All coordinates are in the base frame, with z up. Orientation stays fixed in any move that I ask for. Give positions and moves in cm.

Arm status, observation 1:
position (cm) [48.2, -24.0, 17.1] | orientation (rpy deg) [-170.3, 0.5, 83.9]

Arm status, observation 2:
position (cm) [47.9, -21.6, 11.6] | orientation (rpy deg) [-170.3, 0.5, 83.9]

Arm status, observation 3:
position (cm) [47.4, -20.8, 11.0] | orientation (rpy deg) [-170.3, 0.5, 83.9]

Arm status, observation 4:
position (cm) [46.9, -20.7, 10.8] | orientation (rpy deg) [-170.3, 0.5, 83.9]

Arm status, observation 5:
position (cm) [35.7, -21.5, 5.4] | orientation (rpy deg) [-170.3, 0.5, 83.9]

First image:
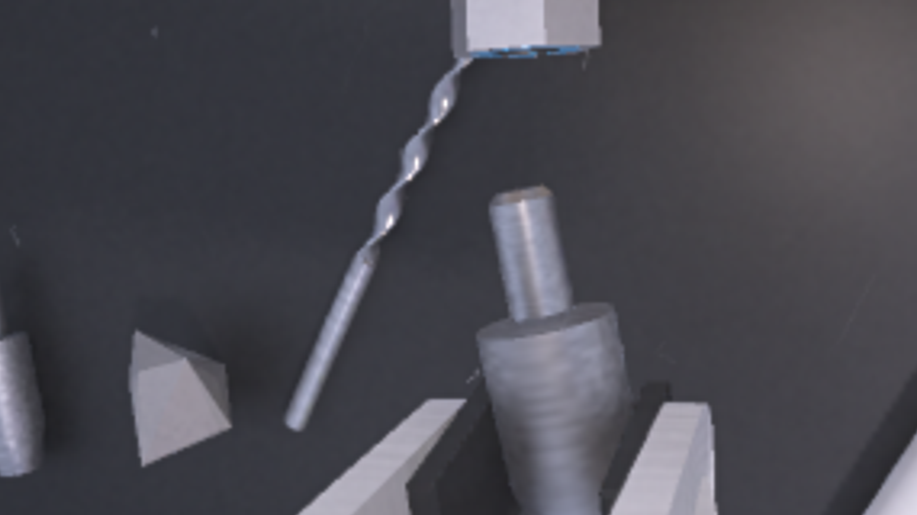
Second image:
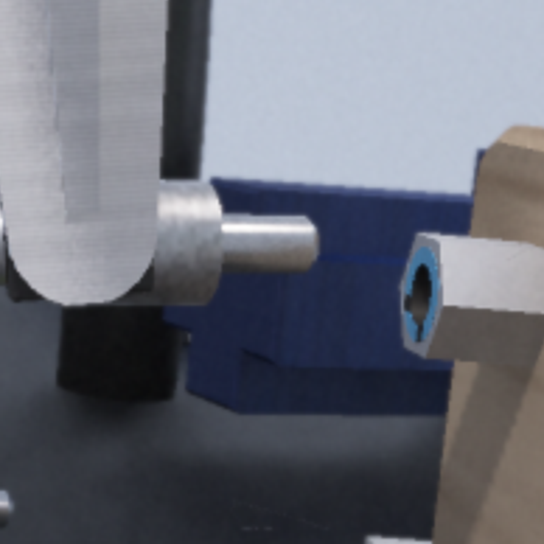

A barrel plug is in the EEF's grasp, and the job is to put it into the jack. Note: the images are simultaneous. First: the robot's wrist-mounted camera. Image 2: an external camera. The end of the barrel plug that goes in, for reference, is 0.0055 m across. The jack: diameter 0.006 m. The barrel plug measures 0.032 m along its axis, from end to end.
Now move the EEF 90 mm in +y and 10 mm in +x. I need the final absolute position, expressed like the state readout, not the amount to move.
[36.7, -12.5, 5.4]

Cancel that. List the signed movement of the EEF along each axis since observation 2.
[-12.2, 0.1, -6.2]

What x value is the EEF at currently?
35.7 cm
